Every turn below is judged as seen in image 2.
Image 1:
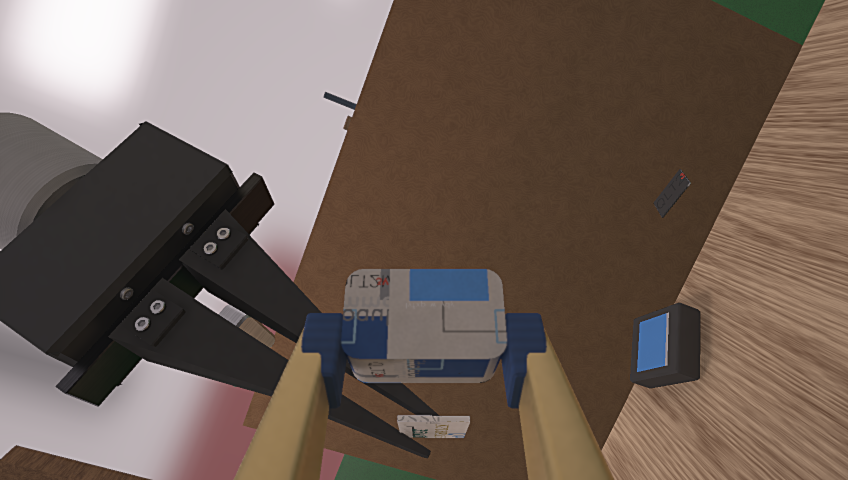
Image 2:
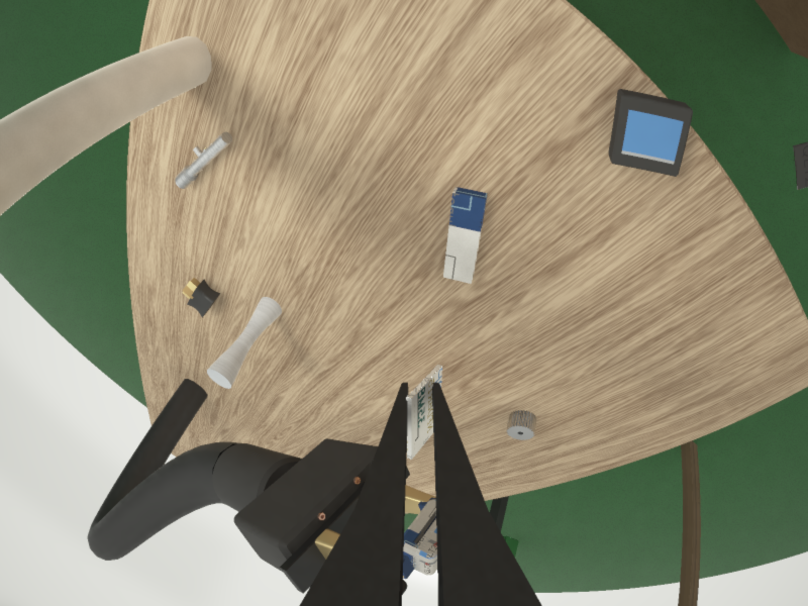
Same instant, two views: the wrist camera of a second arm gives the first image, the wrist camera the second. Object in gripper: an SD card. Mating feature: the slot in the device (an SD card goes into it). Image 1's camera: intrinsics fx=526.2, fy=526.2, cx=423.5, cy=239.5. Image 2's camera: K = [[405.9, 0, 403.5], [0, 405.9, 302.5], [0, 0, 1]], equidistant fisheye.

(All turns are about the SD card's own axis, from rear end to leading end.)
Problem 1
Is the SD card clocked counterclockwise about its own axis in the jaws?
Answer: No

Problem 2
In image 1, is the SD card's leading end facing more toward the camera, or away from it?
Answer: Toward

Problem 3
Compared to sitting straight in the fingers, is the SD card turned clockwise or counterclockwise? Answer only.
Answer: Clockwise
